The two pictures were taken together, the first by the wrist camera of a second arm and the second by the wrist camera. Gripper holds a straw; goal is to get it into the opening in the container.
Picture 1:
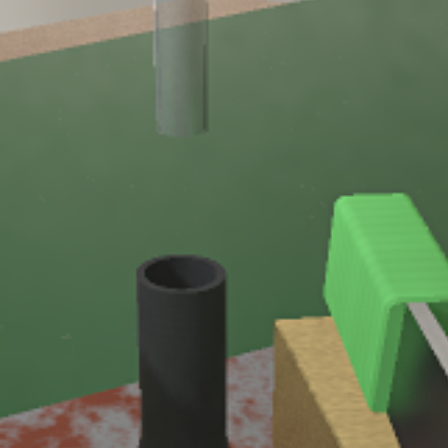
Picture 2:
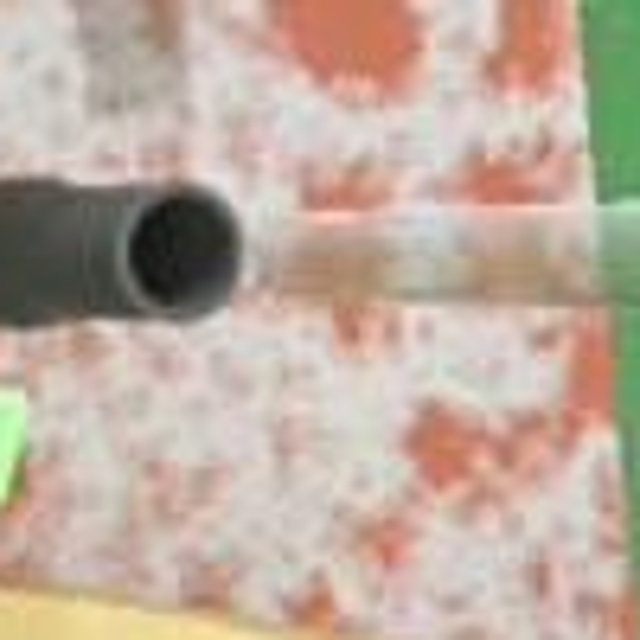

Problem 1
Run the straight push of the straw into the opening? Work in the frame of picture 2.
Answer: Yes. It's lined up and straight, so push it straight in.
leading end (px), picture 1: (182, 129)
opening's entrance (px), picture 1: (180, 272)
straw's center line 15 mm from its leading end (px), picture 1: (180, 40)
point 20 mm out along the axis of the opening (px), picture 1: (178, 164)
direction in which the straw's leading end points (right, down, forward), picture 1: [0.05, 0.96, 0.29]
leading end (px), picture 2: (290, 256)
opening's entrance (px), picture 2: (182, 252)
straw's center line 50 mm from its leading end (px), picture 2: (576, 256)
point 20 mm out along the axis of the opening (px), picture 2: (267, 252)
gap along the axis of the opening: 26.4 mm
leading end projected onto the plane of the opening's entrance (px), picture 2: (175, 256)
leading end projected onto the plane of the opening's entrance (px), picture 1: (184, 274)
